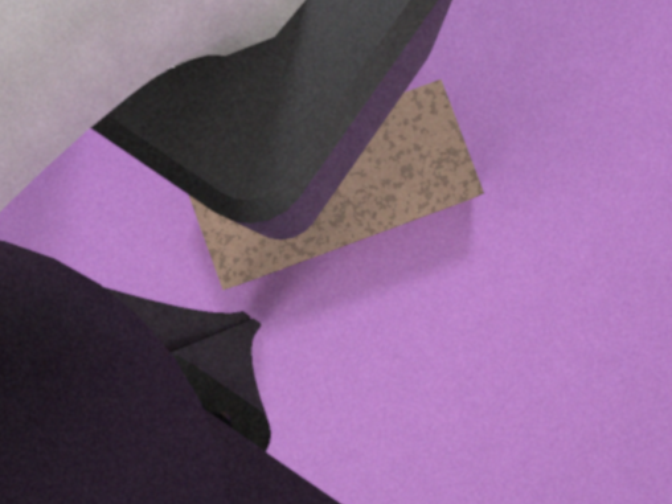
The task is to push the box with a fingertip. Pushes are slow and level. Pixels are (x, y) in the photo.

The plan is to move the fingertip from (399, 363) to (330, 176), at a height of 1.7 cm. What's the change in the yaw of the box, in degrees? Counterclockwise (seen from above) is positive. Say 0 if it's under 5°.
0
